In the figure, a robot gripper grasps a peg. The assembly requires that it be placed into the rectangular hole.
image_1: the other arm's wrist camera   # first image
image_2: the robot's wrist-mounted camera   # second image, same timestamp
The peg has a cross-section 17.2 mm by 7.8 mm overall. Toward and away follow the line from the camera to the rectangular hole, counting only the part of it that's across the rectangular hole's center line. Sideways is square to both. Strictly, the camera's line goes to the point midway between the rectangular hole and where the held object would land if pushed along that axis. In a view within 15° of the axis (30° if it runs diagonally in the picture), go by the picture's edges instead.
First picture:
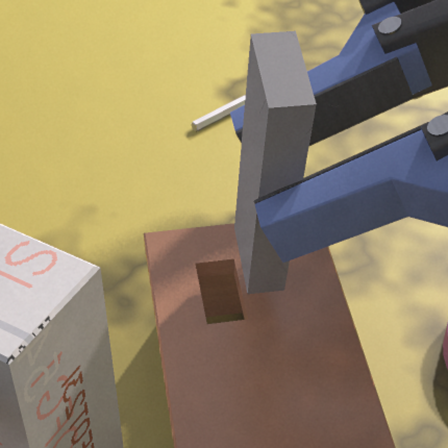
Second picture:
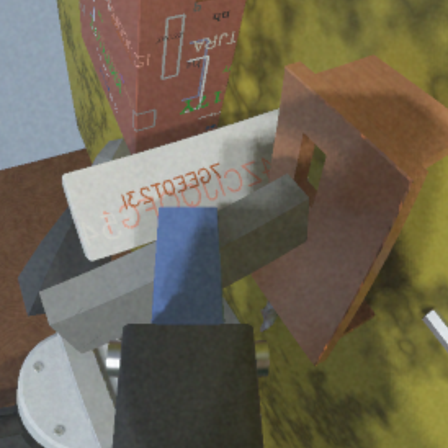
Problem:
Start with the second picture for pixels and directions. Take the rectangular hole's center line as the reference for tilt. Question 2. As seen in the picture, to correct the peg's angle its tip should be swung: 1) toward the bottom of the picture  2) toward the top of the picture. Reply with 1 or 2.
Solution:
1
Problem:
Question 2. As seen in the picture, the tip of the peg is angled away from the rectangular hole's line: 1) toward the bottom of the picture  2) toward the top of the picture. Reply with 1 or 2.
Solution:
2
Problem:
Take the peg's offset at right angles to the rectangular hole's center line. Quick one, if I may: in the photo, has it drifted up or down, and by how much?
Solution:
Down, 6.8 mm
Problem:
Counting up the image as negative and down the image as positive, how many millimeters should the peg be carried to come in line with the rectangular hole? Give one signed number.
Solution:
-6.8 mm
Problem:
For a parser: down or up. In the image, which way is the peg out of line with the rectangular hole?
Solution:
down
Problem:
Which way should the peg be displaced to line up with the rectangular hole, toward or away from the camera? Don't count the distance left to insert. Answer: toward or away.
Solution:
away
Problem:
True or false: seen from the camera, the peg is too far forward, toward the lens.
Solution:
True
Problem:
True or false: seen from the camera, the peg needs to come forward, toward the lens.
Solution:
False
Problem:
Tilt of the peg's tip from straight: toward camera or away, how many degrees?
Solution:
Toward, 8.1°
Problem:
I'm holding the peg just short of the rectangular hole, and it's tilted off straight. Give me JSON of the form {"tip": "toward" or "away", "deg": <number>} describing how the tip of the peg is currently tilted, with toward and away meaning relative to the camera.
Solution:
{"tip": "toward", "deg": 8.1}
